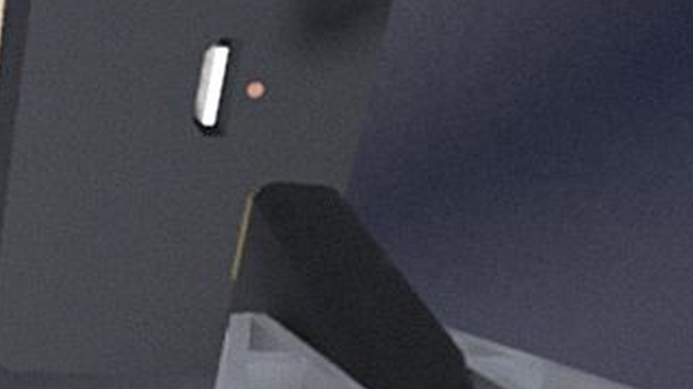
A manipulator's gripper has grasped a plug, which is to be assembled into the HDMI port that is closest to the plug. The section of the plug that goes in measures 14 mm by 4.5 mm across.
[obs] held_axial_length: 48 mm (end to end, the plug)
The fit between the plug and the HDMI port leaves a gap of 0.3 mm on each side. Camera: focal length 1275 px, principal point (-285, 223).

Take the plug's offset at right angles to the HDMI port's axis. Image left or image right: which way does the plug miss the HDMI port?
Image left
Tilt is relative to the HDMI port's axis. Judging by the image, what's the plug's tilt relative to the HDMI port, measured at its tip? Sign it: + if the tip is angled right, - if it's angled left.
9°
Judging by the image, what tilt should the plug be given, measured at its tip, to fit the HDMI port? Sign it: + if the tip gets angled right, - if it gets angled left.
-9°
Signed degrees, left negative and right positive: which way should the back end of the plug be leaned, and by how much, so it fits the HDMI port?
+9°
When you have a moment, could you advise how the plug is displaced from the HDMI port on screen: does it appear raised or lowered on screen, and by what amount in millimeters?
Lowered, 3.5 mm
